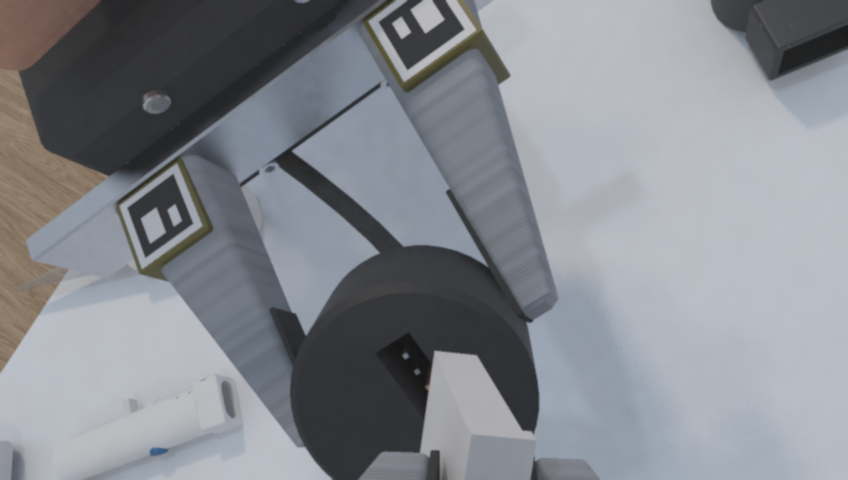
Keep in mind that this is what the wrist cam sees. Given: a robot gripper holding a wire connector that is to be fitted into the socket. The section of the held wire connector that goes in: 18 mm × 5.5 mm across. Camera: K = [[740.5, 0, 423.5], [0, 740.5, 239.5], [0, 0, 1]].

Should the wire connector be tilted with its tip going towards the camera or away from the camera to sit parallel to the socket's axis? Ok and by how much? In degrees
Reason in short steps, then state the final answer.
Tip at (445, 419)
10 mm back along its center line: (456, 451)
If it were straight, that would be at (442, 460)
The difference has a component of 10.2 px towards the camera
At about 7.65 px/mm, that's 10.2 / 7.65 = 1.3 mm
Its tail end leans asin(1.3 / 10) = 7° that way, so its tip points away from the camera
=> Towards, 7°
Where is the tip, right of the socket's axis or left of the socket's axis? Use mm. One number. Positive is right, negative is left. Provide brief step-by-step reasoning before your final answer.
Tip at (445, 419), socket at (428, 391)
Gap along the axis ≈ 12.4 mm
Pushed straight in, it lands at (449, 378)
Its miss has a component of 19.5 px right
Scale that way ≈ 6.82 px/mm
Offset = 19.5 / 6.82 = 2.9 mm
=> 2.9
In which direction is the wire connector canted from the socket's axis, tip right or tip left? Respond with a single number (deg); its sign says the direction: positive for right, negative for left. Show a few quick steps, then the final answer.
Tip at (445, 419)
10 mm back along its center line: (456, 451)
If it were straight, that would be at (442, 460)
The difference has a component of 13.6 px right
At about 8.56 px/mm, that's 13.6 / 8.56 = 1.6 mm
Its tail end leans asin(1.6 / 10) = 9° that way, so its tip points left
=> -9
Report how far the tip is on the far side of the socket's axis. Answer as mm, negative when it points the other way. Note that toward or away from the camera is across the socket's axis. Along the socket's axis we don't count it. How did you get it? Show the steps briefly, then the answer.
Tip at (445, 419), socket at (428, 391)
Gap along the axis ≈ 12.4 mm
Pushed straight in, it lands at (449, 378)
Its miss has a component of 15.7 px towards the camera
Scale that way ≈ 6.26 px/mm
Offset = 15.7 / 6.26 = 2.5 mm
=> -2.5
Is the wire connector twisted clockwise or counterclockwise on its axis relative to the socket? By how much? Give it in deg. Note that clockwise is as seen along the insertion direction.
Clockwise, 43°
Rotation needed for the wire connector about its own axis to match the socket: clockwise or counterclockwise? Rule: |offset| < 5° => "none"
Counterclockwise
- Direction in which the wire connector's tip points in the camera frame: [-0.10, -0.13, 0.99]
